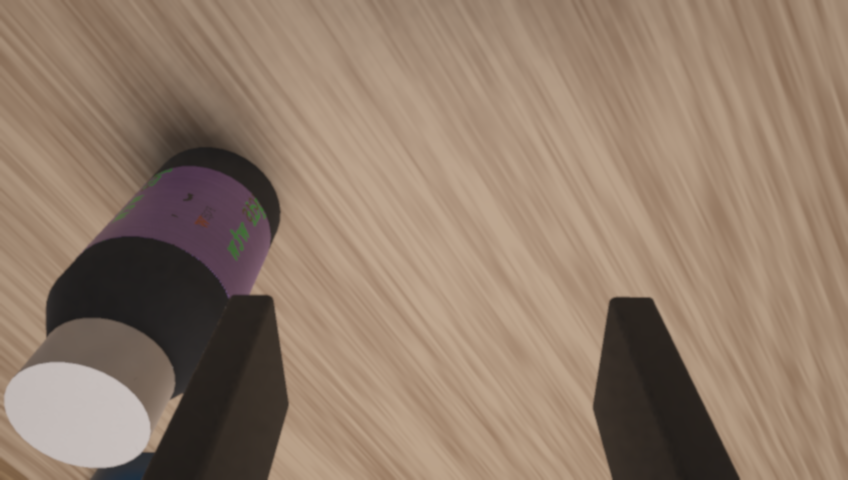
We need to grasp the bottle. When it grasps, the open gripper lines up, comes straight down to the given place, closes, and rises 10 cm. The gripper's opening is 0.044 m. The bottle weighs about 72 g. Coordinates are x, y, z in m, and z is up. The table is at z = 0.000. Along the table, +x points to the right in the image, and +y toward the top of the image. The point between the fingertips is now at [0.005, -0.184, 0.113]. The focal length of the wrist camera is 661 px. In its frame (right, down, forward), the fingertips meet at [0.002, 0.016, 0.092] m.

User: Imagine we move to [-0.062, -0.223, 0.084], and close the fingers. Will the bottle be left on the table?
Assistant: No.

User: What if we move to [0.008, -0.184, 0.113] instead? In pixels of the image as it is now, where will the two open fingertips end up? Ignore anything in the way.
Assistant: [307, 350] and [623, 353]

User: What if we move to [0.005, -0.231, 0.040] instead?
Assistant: [357, 316] and [520, 317]

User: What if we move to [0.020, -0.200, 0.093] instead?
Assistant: [399, 354] and [648, 356]
